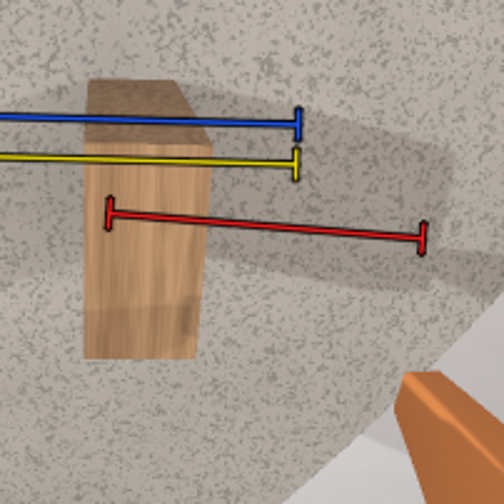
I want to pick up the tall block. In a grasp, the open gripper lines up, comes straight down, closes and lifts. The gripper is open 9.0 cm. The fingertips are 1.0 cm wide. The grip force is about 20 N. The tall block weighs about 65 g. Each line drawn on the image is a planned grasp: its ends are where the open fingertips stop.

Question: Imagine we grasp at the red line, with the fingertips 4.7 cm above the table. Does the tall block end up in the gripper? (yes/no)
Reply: no
